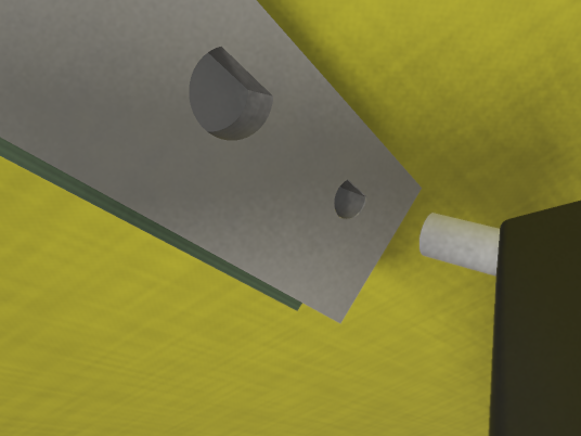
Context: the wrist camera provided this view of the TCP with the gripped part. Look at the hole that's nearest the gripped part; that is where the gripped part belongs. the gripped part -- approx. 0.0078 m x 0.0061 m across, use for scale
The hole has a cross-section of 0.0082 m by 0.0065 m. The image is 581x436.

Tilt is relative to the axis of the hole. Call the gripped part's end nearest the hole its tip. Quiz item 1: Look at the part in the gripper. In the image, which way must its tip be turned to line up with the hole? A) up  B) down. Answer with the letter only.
A

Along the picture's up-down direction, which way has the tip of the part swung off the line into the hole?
Downward

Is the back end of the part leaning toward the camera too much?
No

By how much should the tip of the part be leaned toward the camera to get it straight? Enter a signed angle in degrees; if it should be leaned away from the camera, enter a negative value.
-12.2°

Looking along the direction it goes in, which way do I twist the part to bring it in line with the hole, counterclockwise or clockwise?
Twist it 17.9° counterclockwise.

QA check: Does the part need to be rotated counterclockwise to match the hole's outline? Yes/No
Yes

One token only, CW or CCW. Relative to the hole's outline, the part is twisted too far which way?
CW

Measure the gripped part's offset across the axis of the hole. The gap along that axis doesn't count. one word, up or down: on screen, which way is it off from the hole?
down
